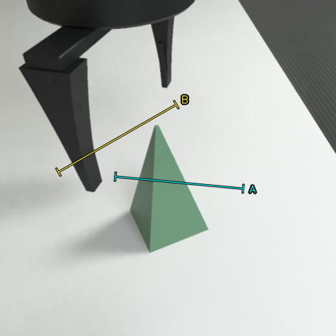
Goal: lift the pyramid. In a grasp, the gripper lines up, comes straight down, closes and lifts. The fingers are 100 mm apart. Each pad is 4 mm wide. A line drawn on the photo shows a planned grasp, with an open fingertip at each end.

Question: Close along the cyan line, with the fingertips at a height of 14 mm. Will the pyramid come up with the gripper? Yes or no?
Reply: No
